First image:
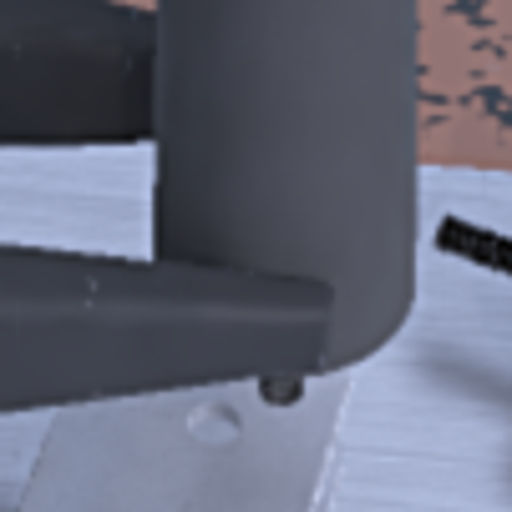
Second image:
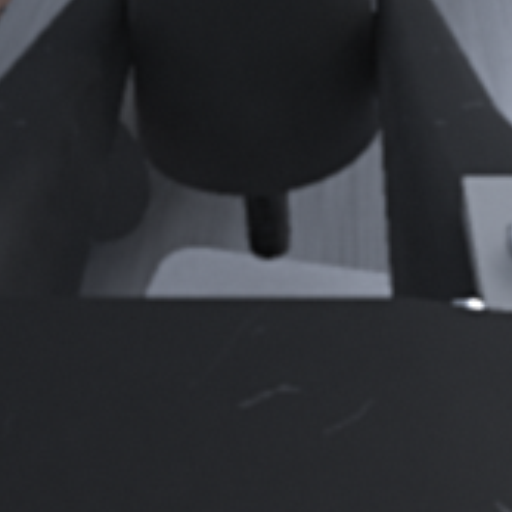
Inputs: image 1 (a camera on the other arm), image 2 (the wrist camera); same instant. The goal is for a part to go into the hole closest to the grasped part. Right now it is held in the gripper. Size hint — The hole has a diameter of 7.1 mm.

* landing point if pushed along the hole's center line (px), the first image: [279, 426]
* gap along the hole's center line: 7.9 mm
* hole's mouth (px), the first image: [215, 423]
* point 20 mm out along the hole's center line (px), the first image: [217, 328]
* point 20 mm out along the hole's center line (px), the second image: [266, 211]
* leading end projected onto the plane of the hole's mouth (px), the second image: [270, 293]

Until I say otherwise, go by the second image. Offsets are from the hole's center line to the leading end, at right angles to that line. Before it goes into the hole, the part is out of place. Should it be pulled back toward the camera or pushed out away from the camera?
Pulled back

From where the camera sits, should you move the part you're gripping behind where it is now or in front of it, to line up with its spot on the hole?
In front
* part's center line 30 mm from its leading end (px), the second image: [255, 54]
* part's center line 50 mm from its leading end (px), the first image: [285, 96]
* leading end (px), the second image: [270, 245]
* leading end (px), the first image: [281, 390]
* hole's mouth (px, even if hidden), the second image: [269, 340]

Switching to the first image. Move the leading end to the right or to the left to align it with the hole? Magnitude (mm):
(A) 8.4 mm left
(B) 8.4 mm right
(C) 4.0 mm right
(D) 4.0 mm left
A

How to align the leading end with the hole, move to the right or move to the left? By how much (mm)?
left, 8.4 mm

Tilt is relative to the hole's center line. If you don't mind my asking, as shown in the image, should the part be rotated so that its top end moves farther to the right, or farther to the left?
Its top end should move 2° farther to the right.

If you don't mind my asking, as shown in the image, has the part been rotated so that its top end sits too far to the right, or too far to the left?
Its top end sits 2° too far to the left.
